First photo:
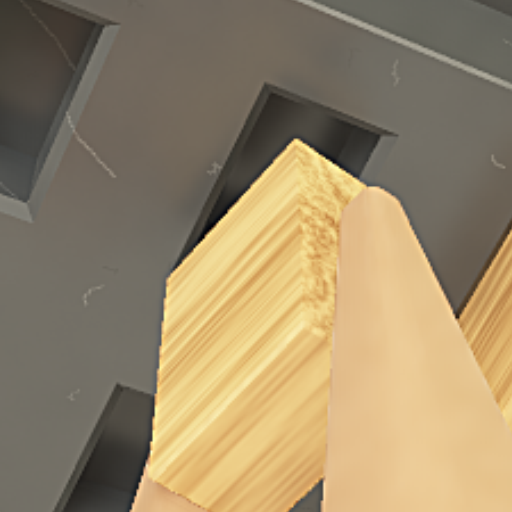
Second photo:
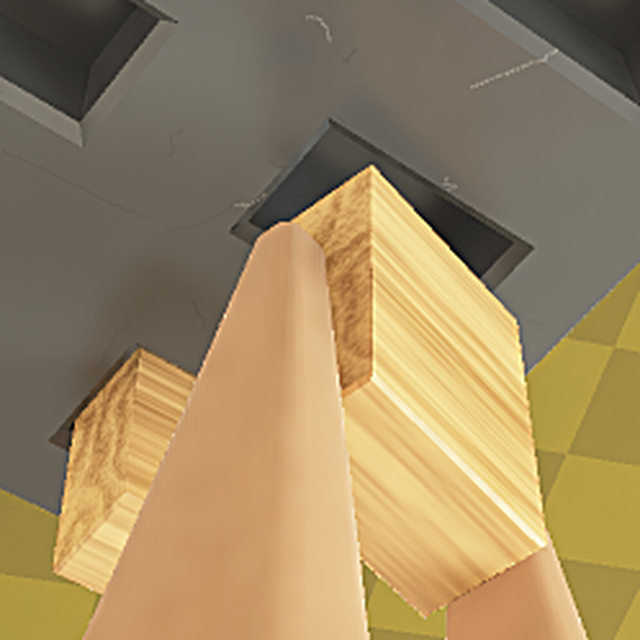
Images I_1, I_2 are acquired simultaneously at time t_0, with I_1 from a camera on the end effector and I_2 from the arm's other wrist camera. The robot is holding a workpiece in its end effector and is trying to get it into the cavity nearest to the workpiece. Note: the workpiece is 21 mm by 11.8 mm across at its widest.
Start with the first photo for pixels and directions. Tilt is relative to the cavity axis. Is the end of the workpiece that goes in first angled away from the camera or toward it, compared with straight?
toward

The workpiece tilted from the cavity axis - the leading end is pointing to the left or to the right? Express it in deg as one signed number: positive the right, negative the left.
2

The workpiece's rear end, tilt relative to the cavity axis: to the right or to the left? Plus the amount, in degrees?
Left, 2°

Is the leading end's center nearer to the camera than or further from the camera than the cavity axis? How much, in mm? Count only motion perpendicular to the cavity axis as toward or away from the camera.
Nearer, 0.3 mm

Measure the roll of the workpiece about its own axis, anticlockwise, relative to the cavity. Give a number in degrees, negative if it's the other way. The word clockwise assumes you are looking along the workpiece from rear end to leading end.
-14

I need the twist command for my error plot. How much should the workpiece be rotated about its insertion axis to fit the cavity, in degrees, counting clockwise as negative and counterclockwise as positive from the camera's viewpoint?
14°
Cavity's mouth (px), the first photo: (283, 205)
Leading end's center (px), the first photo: (276, 238)
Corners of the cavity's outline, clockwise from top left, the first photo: (271, 97), (383, 141), (294, 305), (186, 267)
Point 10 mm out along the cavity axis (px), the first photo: (288, 254)
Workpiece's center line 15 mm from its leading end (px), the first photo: (278, 330)
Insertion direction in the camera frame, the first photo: [-0.07, -0.43, 0.90]
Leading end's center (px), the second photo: (393, 277)
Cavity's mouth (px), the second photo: (383, 240)
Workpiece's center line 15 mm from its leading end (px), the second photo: (396, 382)
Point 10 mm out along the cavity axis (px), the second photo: (390, 305)
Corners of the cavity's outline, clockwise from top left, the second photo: (330, 133), (516, 250), (432, 337), (247, 229)
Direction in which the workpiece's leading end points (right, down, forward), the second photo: [-0.03, -0.48, 0.87]
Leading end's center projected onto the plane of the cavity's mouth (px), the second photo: (388, 231)
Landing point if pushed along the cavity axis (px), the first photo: (273, 203)

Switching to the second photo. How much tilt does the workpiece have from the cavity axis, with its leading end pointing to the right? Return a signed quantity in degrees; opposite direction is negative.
3

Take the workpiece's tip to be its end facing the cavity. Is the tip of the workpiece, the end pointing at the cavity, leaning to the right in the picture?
Yes
